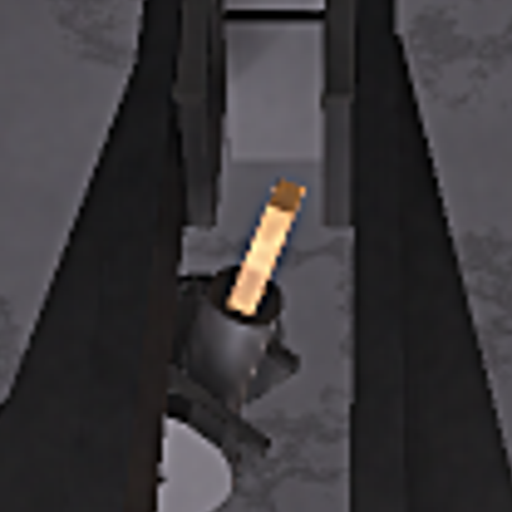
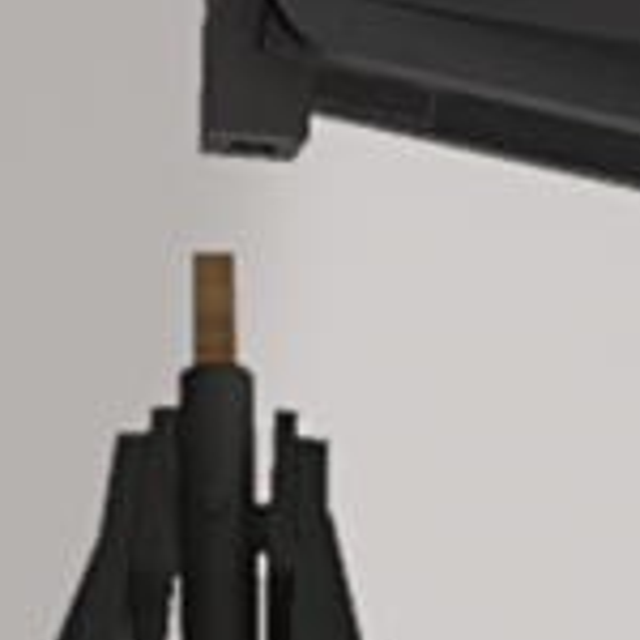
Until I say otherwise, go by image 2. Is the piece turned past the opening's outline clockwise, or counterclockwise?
counterclockwise

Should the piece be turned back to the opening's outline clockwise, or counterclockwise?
clockwise

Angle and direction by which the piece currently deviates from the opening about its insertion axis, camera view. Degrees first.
13° counterclockwise

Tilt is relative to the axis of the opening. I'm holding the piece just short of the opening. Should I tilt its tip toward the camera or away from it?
Toward the camera.

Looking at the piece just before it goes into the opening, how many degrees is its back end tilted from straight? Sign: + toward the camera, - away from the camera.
+18°

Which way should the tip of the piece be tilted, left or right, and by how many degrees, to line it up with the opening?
Right, 3 degrees

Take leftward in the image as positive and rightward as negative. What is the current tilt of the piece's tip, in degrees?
3°

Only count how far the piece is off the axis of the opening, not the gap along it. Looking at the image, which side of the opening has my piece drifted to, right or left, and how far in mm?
Left, 4 mm
